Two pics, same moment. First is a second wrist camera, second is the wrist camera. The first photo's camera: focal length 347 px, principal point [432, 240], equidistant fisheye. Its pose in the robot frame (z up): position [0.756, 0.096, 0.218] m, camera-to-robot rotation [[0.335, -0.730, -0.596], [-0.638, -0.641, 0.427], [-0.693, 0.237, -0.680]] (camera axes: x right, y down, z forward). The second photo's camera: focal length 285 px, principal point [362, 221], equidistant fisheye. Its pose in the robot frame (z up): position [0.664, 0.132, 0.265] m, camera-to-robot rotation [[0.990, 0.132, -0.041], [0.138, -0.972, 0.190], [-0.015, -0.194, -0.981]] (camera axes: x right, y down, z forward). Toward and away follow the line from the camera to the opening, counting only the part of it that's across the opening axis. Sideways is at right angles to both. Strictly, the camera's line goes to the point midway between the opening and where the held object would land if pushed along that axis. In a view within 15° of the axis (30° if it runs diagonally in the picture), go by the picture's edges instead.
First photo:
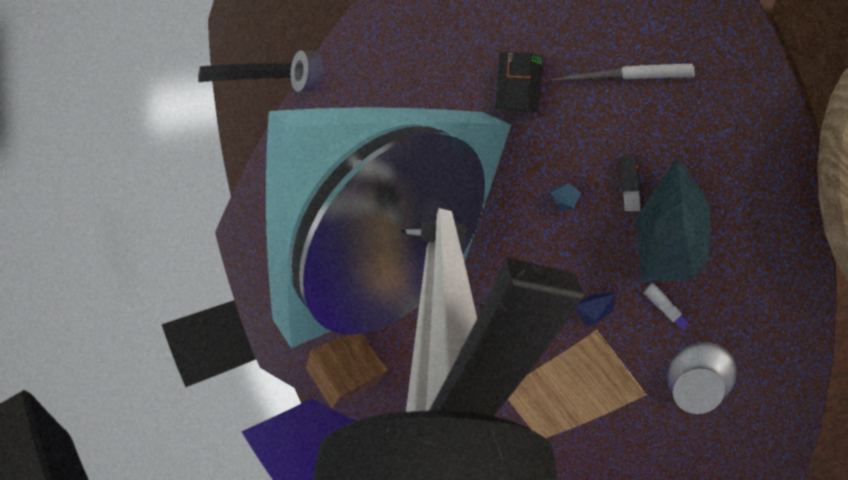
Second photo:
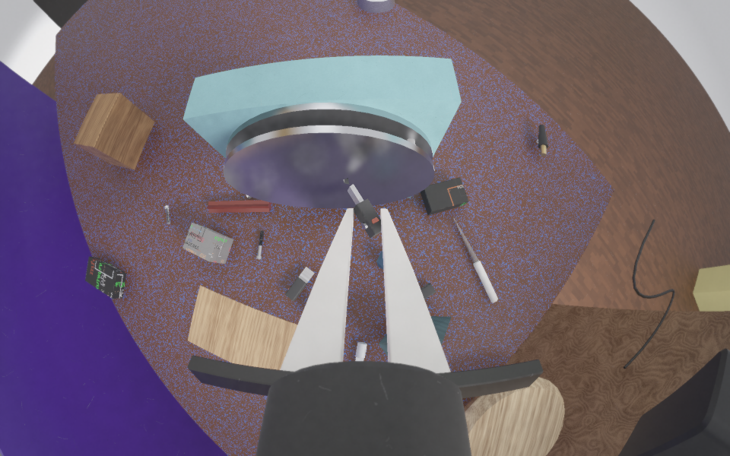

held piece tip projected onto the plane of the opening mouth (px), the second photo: [349, 179]
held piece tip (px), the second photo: [349, 188]
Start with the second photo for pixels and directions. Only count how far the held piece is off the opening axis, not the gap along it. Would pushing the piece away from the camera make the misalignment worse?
No
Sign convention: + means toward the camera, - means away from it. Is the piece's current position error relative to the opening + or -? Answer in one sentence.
The error is +.
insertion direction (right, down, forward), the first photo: [-0.68, -0.52, 0.51]
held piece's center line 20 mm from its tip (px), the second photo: [367, 215]
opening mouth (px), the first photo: [408, 230]
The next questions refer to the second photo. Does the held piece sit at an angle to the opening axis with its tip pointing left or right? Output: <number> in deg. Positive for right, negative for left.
-30
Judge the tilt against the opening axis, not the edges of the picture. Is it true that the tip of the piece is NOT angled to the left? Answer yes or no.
no
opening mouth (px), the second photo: [346, 181]
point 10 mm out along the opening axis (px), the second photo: [346, 196]
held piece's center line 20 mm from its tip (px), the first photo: [439, 232]
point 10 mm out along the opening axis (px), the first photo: [420, 239]
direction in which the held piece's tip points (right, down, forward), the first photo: [-0.73, -0.02, 0.68]
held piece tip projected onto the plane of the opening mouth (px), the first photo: [405, 227]
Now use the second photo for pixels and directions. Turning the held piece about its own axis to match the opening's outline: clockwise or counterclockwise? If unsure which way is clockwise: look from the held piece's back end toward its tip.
counterclockwise
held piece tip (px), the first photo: [411, 232]
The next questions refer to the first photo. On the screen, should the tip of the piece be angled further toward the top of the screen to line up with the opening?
Yes
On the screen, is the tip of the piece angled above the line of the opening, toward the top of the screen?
No
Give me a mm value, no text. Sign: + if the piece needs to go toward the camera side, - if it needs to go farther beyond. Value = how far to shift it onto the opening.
-3.7
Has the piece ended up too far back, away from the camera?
No
